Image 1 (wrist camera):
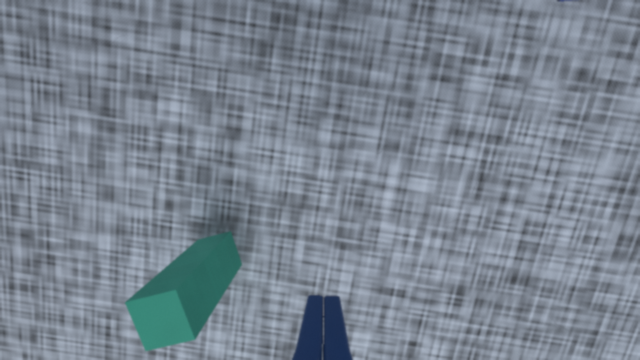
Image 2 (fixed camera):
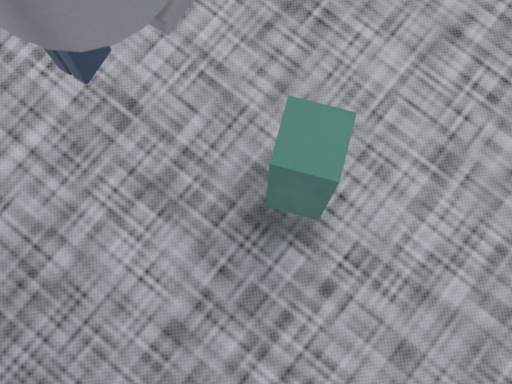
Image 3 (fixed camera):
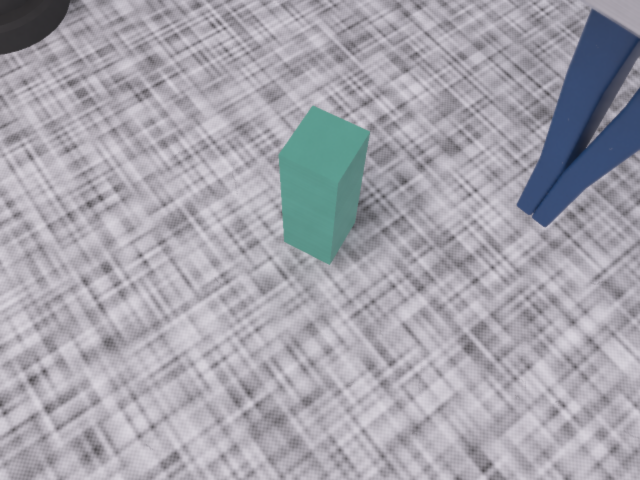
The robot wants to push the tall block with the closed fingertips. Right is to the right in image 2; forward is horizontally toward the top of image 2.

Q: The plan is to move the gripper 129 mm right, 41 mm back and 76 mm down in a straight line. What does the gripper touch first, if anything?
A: The tall block
